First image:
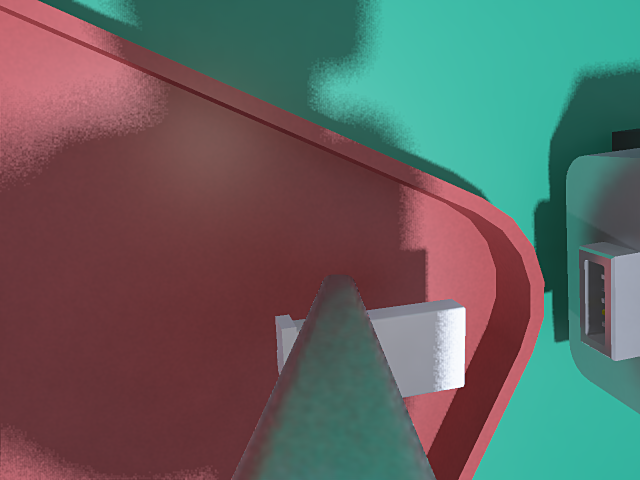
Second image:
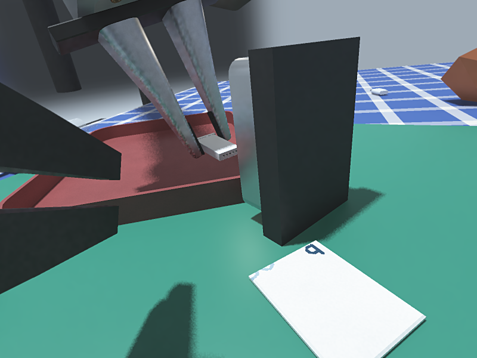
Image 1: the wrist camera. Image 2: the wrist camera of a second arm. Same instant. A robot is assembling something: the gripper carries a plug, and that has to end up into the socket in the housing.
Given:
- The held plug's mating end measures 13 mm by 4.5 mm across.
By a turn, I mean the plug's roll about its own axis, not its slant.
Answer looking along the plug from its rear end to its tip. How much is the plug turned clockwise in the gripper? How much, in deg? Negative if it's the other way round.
-11

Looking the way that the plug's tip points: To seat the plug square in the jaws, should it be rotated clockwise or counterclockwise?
Clockwise
